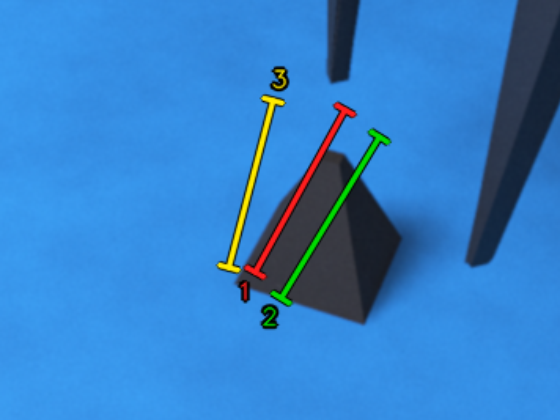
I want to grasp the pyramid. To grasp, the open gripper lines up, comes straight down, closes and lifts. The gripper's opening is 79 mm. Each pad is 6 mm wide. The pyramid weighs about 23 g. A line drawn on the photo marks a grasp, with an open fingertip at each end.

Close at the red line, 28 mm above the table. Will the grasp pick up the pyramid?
Yes
